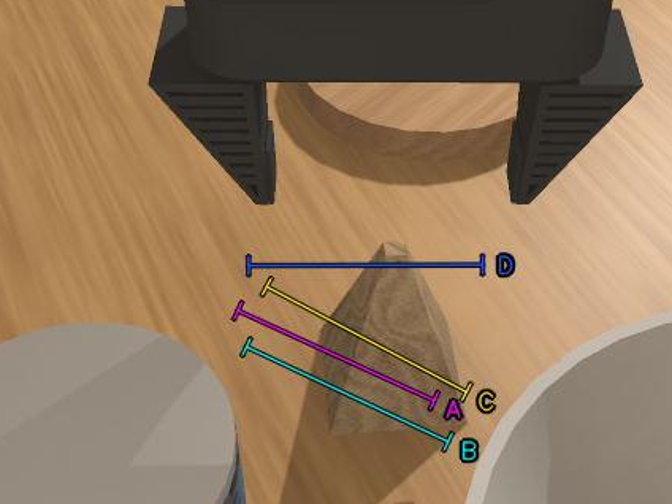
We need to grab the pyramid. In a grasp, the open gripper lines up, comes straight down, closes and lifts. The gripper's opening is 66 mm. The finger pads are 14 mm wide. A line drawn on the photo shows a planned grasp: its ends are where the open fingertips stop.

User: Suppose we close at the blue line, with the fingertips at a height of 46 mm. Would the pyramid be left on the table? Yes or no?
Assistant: No
